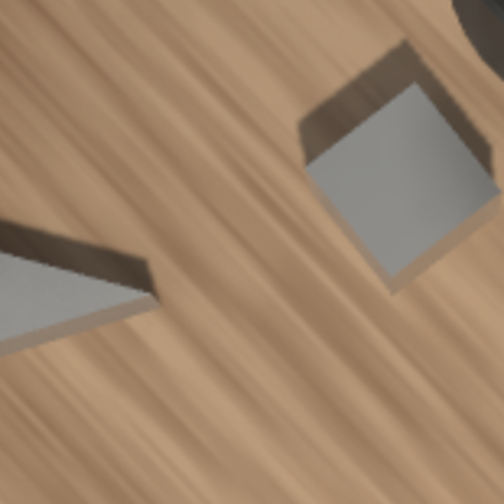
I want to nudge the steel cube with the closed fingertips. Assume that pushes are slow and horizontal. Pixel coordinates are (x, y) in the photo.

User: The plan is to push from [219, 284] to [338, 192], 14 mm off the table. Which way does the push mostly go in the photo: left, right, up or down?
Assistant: right

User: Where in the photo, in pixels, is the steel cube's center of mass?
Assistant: [403, 191]

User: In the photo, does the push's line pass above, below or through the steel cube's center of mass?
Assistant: Above it

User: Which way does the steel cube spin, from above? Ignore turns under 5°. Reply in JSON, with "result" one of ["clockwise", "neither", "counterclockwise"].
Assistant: {"result": "clockwise"}
